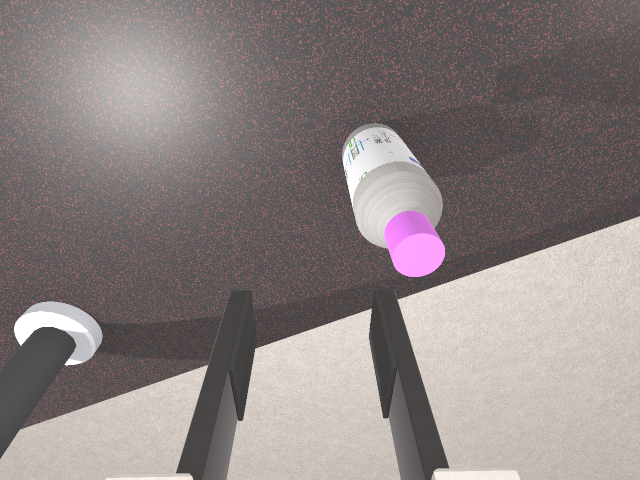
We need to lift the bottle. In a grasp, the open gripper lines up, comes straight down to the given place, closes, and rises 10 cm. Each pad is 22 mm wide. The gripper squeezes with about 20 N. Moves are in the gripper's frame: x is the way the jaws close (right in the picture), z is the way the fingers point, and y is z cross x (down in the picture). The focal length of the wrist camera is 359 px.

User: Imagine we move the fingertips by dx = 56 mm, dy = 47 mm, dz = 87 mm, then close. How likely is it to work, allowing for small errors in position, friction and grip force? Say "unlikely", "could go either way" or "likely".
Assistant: unlikely
